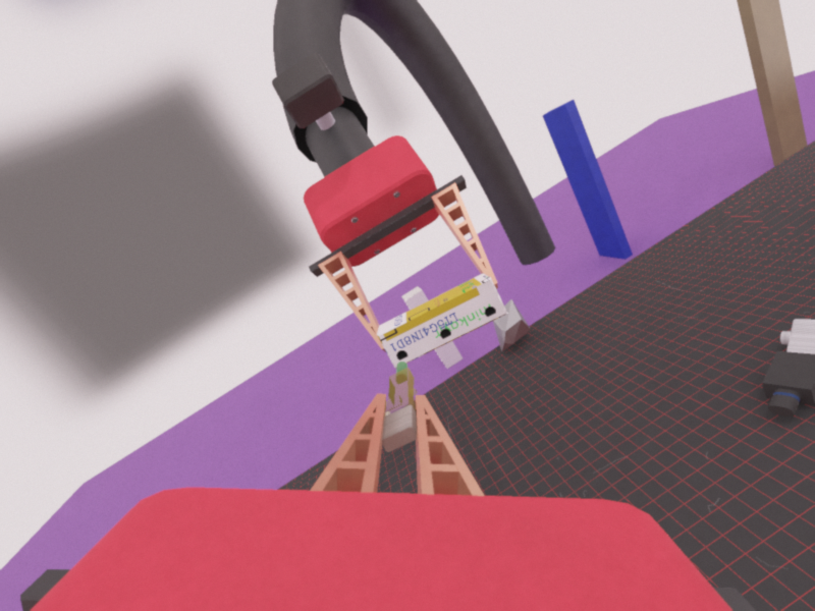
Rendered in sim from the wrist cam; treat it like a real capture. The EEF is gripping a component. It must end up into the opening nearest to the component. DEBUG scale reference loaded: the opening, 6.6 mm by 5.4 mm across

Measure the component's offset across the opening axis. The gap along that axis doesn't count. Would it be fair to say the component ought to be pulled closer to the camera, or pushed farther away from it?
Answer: pushed
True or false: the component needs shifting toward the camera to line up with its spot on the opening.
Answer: False
